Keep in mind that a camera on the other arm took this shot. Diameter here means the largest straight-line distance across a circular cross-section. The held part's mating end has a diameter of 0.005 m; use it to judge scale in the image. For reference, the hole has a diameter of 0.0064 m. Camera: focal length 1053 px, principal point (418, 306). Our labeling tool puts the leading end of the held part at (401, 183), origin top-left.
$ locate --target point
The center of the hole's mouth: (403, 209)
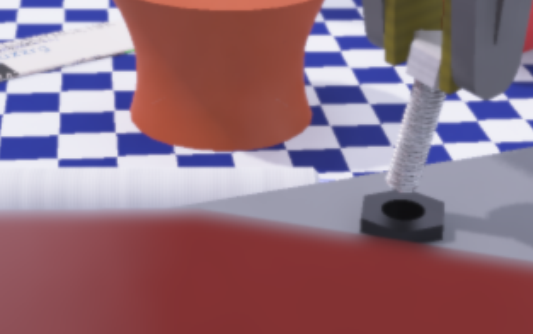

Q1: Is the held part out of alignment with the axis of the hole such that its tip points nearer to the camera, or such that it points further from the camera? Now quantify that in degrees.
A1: further, 5°
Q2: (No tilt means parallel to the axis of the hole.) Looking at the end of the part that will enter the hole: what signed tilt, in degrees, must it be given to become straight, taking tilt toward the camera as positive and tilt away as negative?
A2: 5°
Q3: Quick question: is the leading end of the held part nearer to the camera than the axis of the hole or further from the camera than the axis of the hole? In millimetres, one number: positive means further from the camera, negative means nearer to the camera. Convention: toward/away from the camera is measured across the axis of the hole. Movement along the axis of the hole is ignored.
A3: 3.3
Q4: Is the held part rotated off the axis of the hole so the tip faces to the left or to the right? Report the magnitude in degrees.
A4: left, 10°
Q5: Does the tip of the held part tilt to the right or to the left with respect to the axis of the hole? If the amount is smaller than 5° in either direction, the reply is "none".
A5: left
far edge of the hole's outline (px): (404, 199)
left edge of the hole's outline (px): (381, 207)
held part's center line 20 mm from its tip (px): (438, 60)
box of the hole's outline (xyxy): [381, 199, 425, 220]
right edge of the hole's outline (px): (425, 211)
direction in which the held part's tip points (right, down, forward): [-0.25, 0.75, 0.61]
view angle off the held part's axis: 59°
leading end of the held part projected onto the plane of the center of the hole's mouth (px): (400, 198)
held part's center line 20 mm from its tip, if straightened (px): (412, 51)
